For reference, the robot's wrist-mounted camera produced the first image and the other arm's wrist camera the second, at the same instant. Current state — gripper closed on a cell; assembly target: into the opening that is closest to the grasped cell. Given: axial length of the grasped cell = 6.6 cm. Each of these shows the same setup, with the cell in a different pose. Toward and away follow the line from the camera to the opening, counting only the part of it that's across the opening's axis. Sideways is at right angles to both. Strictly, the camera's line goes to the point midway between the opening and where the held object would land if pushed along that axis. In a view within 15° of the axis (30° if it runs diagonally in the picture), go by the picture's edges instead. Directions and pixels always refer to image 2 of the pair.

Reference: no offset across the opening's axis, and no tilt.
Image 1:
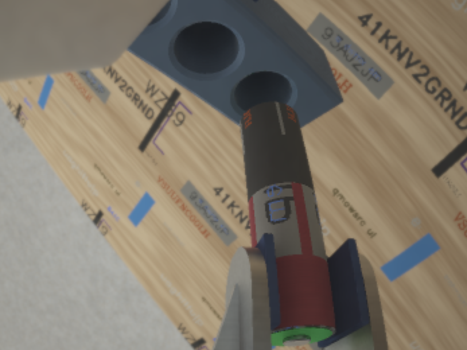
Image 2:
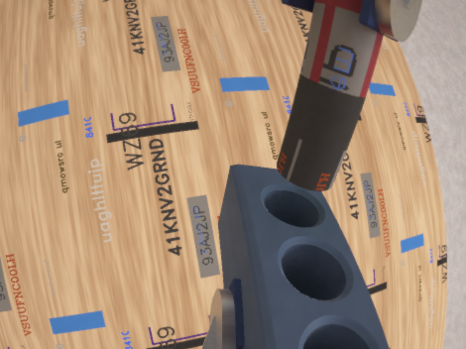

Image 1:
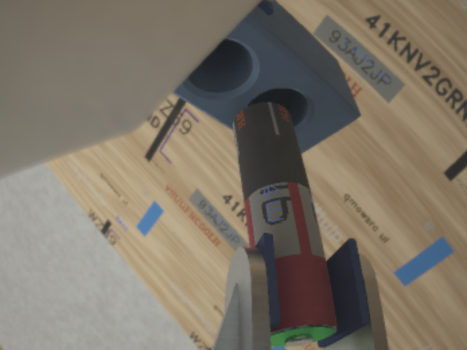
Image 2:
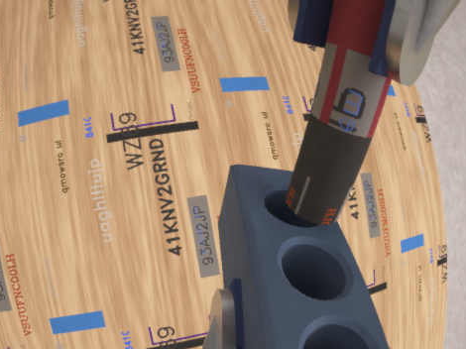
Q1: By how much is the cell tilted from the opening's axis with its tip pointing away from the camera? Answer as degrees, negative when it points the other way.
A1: 0

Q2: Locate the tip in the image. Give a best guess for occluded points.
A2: (312, 206)

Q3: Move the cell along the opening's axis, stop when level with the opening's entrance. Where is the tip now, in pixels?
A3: (309, 212)
